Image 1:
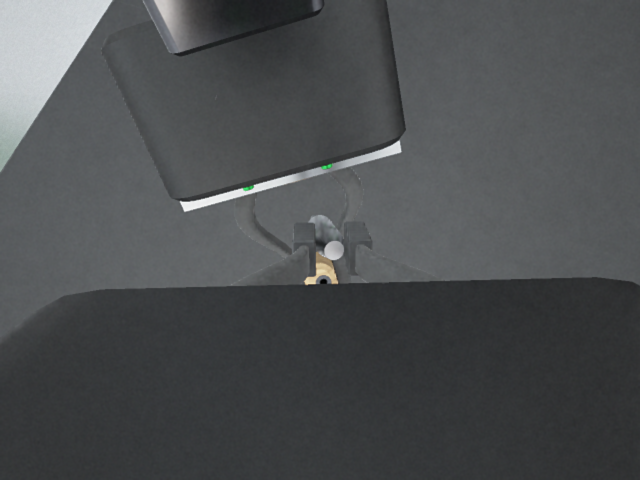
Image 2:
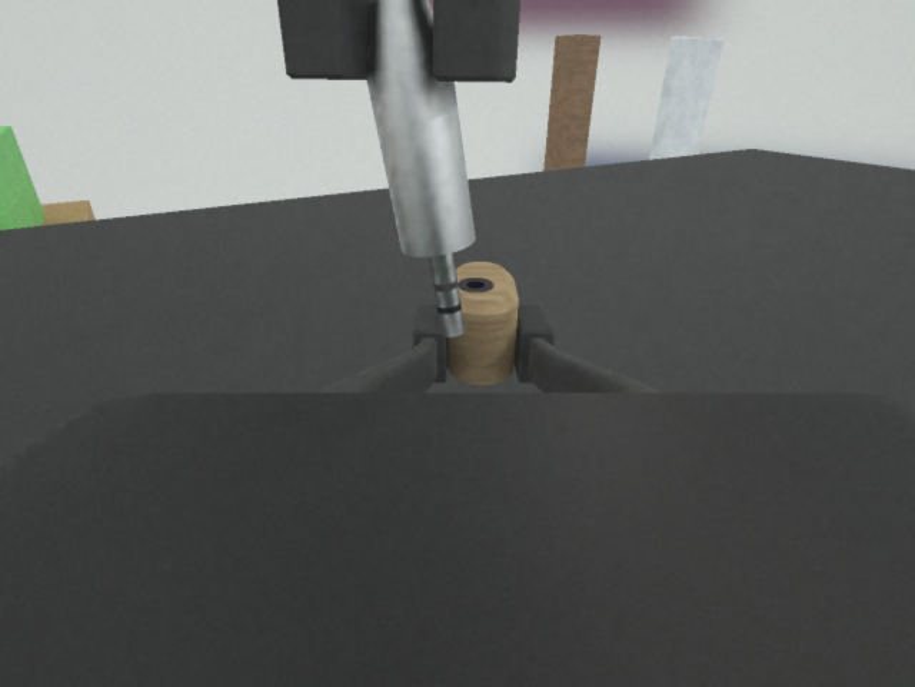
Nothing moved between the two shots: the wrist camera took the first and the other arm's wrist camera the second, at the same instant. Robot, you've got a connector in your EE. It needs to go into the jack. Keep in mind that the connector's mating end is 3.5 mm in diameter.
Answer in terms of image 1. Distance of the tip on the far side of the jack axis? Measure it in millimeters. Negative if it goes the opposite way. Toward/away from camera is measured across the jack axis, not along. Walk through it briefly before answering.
Image 1: tip at (314, 218), jack at (323, 282)
Image 2: tip at (453, 334), jack at (475, 285)
Let g be the gap along the axis, d the offset away from image 1's camera, and s the offset to the right in image 1
s ≈ -2.8 mm
In image 1 it looks -27.9 mm out along the axis: 0.41 g + 0.91 d + 0.02 s = -27.9
In image 2 it looks -7.4 mm out along the axis: 0.91 g + 0.41 d + 0.07 s = -7.4
Solving: g = 7.4 mm, d = -33.9 mm
Final answer: -33.9
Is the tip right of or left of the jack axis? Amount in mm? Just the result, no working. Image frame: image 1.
left, 2.8 mm
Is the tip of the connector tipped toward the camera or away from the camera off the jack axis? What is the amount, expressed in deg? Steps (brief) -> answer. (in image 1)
Tip at (314, 218)
30 mm back along its center line: (327, 239)
If it were straight, that would be at (314, 239)
The difference has a component of 1.3 px away from the camera
At about 2.67 px/mm, that's 1.3 / 2.67 = 0.5 mm
Its tail end leans asin(0.5 / 30) = 1° that way, so its tip points toward the camera
Final answer: toward, 1 deg
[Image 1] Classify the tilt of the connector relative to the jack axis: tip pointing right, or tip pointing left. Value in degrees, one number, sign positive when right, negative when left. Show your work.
Tip at (314, 218)
30 mm back along its center line: (327, 239)
If it were straight, that would be at (314, 239)
The difference has a component of 12.9 px right
At about 2.8 px/mm, that's 12.9 / 2.8 = 4.6 mm
Its tail end leans asin(4.6 / 30) = 9° that way, so its tip points left
Final answer: -9
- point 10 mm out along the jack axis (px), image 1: (324, 291)
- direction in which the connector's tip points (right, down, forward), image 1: [-0.17, -0.31, 0.94]
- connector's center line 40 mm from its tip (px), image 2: (400, 19)
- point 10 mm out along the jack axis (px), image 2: (476, 239)
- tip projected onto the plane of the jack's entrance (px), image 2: (454, 375)
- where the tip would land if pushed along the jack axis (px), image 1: (313, 214)
